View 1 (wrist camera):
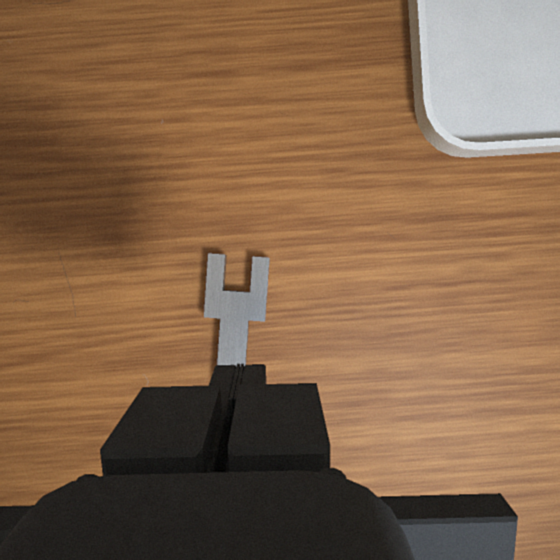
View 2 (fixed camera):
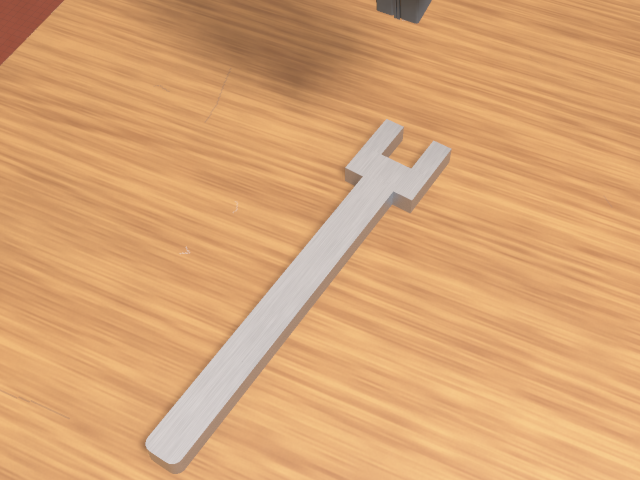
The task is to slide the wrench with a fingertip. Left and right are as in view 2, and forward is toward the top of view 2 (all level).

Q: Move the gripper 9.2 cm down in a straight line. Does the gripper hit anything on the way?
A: No
